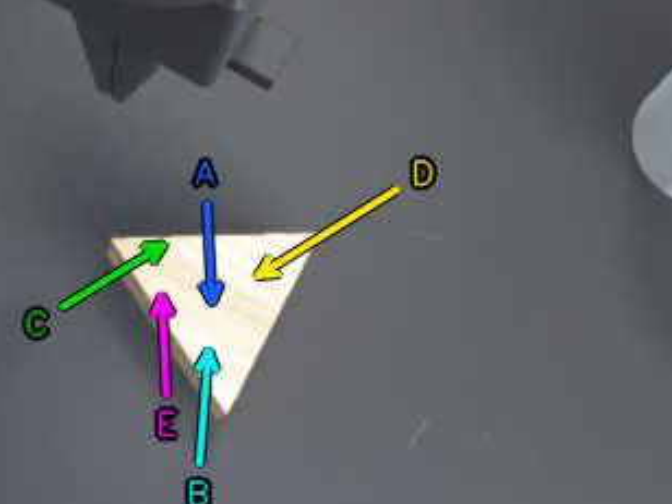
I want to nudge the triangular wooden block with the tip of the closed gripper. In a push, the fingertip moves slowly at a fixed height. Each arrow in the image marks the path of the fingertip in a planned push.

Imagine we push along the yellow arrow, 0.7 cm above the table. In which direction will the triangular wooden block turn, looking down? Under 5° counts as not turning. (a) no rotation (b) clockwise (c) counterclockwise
a
